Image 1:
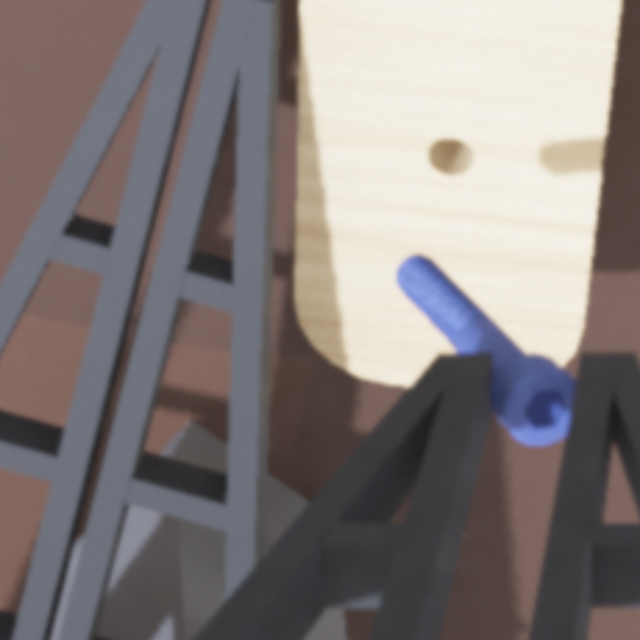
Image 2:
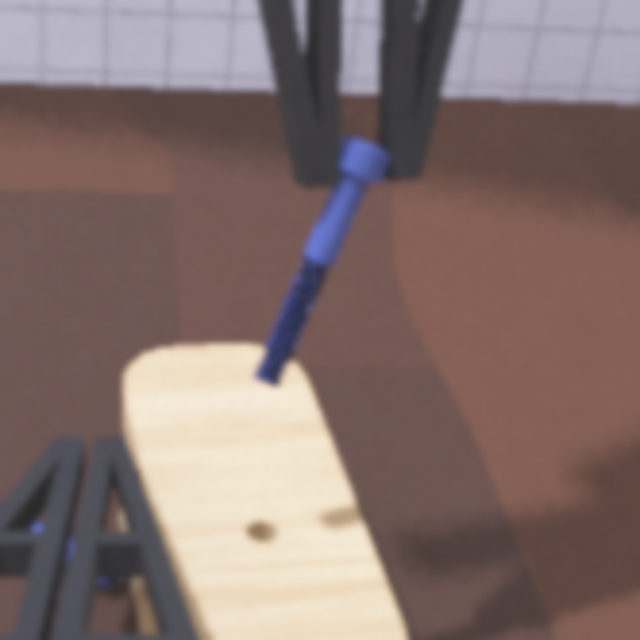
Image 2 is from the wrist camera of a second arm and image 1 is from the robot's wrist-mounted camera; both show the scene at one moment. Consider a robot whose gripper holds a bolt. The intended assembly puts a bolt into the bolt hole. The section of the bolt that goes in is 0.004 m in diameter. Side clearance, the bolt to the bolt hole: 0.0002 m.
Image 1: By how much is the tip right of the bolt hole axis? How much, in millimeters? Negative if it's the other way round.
-1.1

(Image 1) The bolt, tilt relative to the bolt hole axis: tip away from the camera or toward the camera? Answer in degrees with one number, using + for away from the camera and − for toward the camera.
23

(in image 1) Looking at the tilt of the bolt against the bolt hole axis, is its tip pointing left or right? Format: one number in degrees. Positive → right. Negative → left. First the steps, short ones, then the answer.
Tip at [416, 274]
30 mm back along its center line: [540, 402]
If it were straight, that would be at [369, 519]
The difference has a component of 145.1 px right
At about 13.4 px/mm, that's 145.1 / 13.4 = 10.8 mm
Its rear end leans asin(10.8 / 30) = 21° that way, so its tip points left
Answer: -21

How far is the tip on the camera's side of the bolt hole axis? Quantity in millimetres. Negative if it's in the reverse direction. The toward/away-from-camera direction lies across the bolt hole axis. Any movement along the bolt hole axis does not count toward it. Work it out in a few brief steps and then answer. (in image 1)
Image 1: tip at [416, 274], bolt hole at [450, 156]
Image 2: tip at [265, 382], bolt hole at [261, 531]
Let g be the gap along the axis, d the offset away from image 1's camera, and s the offset to the right in image 1
s ≈ -1.1 mm
In image 1 it looks 10.4 mm out along the axis: 0.59 g + 0.81 d = 10.4
In image 2 it looks 18.2 mm out along the axis: 0.75 g - 0.65 d + 0.12 s = 18.2
Solving: g = 21.8 mm, d = -3.0 mm
Answer: 3.0
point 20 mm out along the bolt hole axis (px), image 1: [426, 290]
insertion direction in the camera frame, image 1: [0.00, -0.62, 0.79]
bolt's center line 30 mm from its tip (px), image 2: [363, 154]
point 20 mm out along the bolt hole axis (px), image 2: [276, 409]
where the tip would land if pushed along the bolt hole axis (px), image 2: [250, 516]
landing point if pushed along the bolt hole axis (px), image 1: [443, 128]

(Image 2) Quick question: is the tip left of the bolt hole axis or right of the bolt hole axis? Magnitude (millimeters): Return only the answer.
left, 1.7 mm

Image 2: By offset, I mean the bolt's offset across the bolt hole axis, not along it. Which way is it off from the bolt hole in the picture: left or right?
Left
